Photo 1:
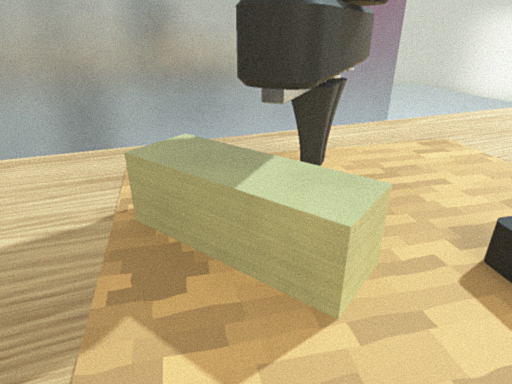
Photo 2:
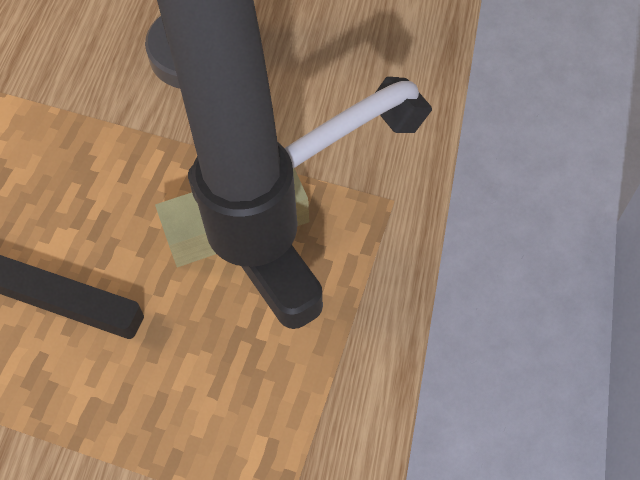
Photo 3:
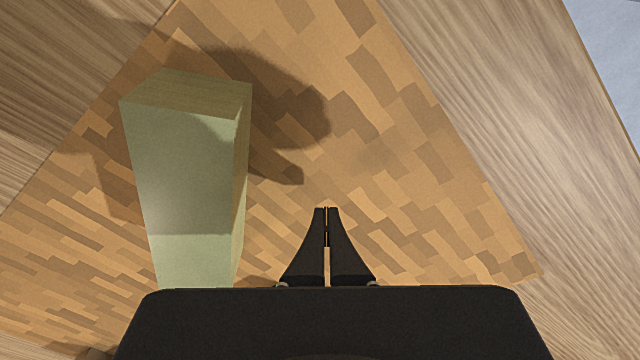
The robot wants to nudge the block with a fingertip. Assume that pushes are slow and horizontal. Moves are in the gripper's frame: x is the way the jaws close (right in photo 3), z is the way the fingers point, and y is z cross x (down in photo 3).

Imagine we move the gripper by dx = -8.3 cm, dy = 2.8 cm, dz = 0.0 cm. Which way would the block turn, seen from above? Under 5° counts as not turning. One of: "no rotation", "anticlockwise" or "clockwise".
clockwise

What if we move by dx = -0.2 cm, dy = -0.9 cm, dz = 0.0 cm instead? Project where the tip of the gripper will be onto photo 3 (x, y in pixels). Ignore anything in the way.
(322, 201)

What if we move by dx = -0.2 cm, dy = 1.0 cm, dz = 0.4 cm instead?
(323, 222)
